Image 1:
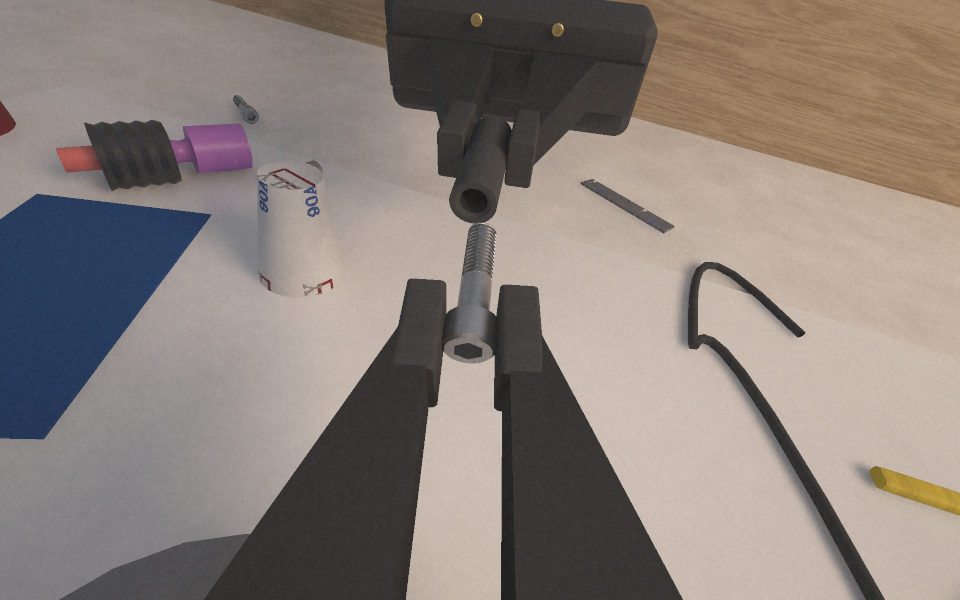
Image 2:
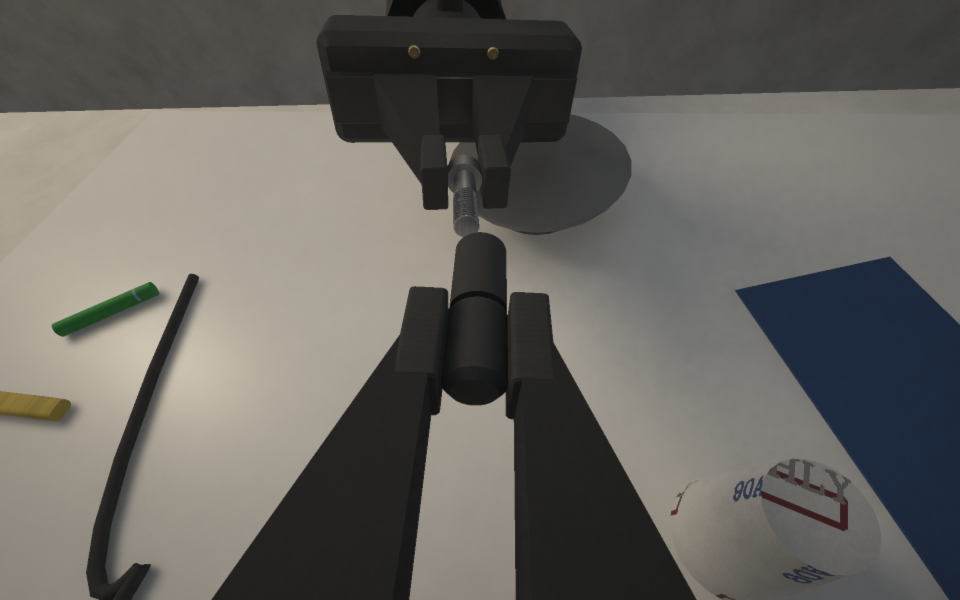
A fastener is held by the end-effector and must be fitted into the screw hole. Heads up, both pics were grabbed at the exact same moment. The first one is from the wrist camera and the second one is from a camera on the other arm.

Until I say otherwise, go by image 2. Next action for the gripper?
Tilt the fastener's back end 4 deg to the right and 5 deg toward the viewer, pivoting on its tip. Move the fastener 5 mm to the right and 1 mm toward the viewer. Then push it straight in.
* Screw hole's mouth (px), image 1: [472, 203]
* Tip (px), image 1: [482, 232]
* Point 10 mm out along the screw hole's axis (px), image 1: [466, 224]
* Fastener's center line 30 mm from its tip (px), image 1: [471, 322]
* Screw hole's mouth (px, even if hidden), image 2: [480, 252]
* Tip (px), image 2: [466, 227]
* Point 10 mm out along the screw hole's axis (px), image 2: [481, 230]
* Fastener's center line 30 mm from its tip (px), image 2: [464, 180]
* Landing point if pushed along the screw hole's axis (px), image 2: [464, 253]
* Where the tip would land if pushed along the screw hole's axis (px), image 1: [488, 207]
